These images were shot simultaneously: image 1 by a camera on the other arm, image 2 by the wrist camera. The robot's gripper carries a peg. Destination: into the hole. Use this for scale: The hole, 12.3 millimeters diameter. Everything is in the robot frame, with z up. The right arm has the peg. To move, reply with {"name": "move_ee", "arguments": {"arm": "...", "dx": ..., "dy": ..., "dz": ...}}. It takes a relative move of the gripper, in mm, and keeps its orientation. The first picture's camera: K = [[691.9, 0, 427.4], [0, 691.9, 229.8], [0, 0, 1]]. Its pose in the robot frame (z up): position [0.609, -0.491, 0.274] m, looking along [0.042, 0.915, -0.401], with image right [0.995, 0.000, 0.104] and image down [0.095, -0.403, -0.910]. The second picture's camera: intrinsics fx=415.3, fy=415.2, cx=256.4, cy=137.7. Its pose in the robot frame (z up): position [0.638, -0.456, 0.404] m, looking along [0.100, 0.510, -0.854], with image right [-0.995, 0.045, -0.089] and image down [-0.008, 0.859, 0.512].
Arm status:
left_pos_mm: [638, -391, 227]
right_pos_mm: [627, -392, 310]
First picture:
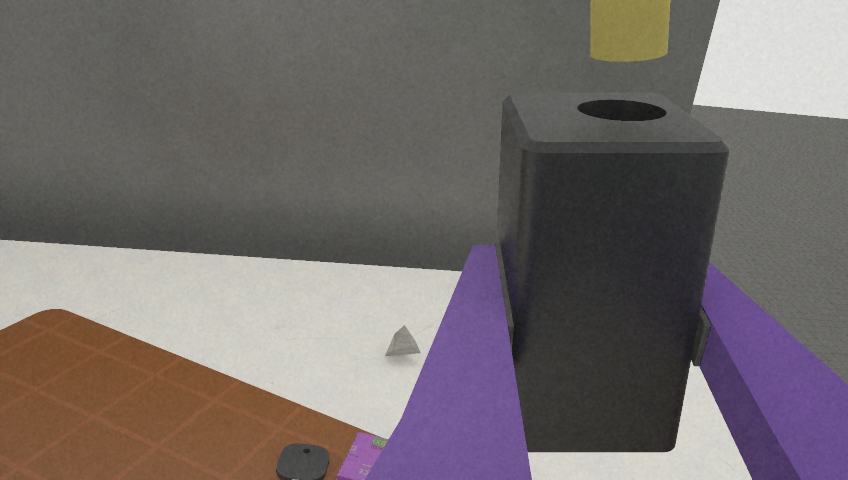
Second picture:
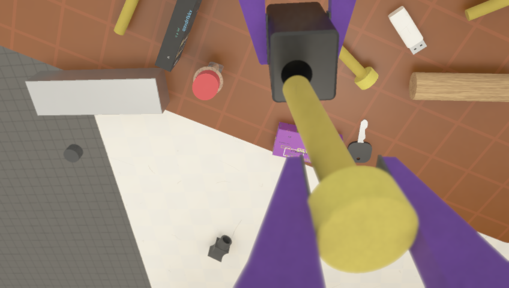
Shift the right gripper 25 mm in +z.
{"name": "move_ee", "arguments": {"arm": "right", "dx": 0, "dy": 0, "dz": 25}}
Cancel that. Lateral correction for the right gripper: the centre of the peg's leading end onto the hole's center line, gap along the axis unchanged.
{"name": "move_ee", "arguments": {"arm": "right", "dx": -1, "dy": -2, "dz": 0}}
